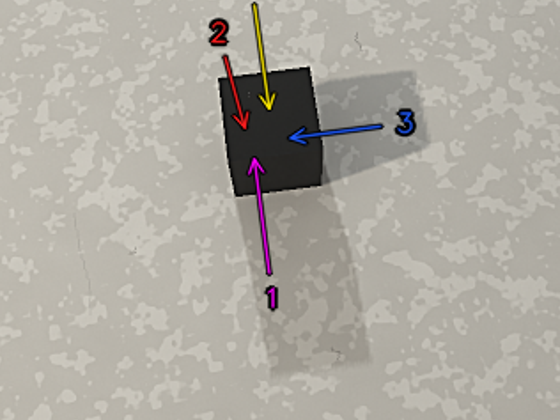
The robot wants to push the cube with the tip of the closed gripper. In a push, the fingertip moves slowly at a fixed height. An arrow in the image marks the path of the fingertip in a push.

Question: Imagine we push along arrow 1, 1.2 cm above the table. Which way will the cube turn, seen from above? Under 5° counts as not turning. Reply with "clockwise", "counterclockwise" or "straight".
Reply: clockwise
